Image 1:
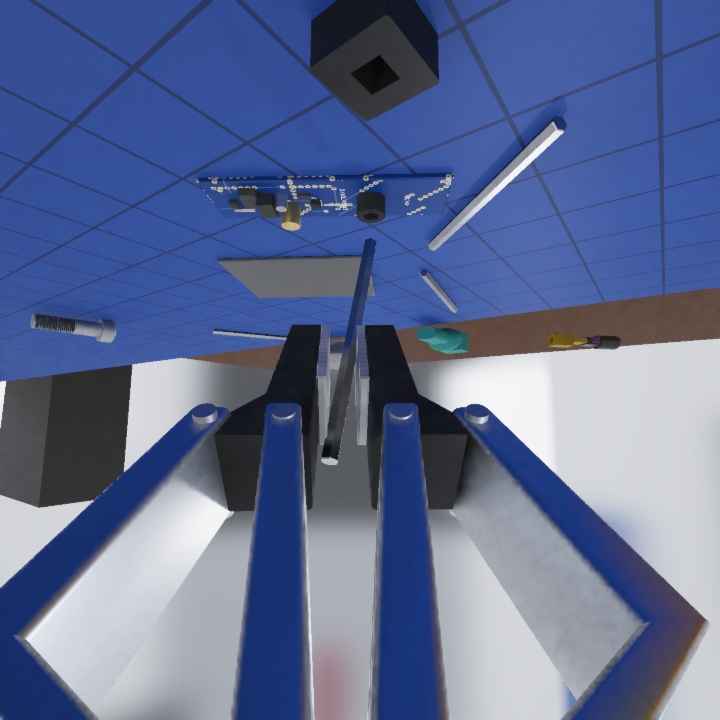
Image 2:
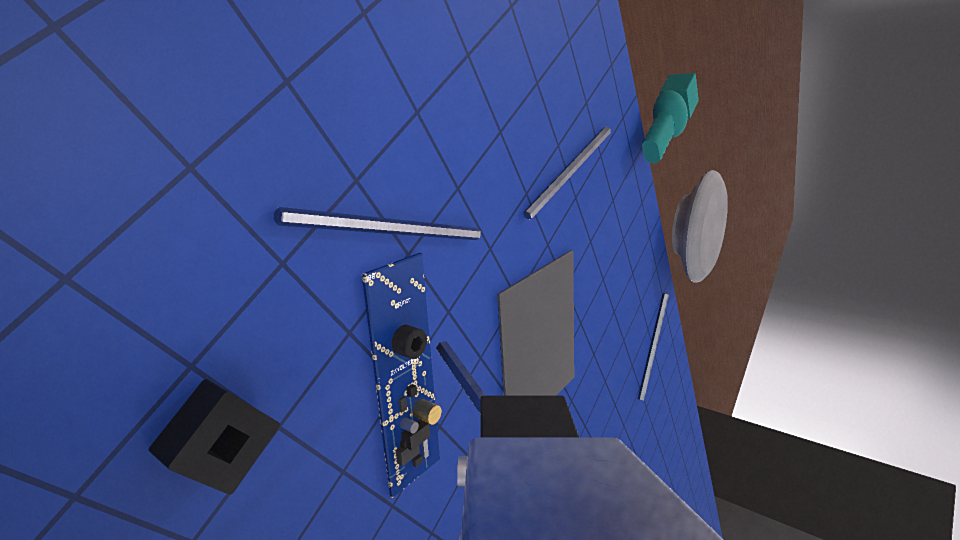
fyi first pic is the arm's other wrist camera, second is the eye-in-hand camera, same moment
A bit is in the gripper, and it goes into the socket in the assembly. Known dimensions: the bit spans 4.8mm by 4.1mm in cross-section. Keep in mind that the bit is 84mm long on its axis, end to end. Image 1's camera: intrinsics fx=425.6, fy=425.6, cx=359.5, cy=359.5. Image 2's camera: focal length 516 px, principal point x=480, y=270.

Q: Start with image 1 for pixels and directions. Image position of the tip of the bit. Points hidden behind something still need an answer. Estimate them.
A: x=370, y=242
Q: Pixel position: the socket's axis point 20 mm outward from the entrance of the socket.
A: x=370, y=271
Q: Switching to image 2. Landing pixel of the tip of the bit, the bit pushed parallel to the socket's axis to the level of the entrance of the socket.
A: x=424, y=340
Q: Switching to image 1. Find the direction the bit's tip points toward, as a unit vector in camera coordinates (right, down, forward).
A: [0.14, -0.81, 0.58]
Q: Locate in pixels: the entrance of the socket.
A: x=371, y=216
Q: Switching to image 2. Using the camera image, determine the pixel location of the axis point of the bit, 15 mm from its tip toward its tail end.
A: x=459, y=371
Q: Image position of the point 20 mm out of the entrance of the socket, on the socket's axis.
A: x=463, y=360
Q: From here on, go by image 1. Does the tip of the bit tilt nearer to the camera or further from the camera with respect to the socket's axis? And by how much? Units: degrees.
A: Further, 28°
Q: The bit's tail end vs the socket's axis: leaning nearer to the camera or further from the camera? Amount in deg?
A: Nearer, 28°
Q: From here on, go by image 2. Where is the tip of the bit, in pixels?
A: x=442, y=346
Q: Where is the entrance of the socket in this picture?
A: x=417, y=344
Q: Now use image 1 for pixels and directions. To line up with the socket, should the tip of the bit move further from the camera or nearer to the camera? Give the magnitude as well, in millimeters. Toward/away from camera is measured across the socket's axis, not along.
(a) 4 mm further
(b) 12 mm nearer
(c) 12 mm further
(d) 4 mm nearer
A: d
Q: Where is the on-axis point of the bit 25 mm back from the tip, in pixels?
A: x=361, y=292
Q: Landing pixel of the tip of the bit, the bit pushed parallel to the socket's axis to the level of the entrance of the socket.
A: x=370, y=221
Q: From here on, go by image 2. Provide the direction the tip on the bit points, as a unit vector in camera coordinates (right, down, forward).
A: [-0.41, -0.38, 0.83]
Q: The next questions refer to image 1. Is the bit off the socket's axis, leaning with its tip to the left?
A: No
